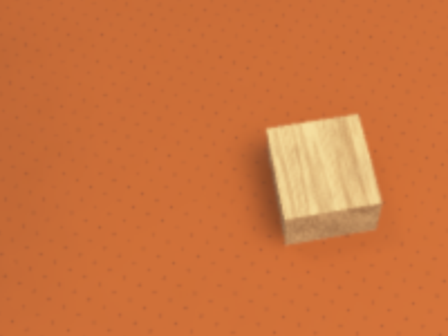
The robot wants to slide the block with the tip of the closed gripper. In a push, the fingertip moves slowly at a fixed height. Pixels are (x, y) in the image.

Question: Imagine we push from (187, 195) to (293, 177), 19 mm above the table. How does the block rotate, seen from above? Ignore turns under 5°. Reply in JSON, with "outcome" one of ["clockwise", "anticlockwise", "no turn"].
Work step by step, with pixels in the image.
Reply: In the image, it goes mostly right.
The center of mass is at (321, 179). Projected to the push's height, it's at (322, 174).
The push's line passes through the center of mass.
Pushing right, through the center of mass, slides it with almost no turn.
Answer: {"outcome": "no turn"}
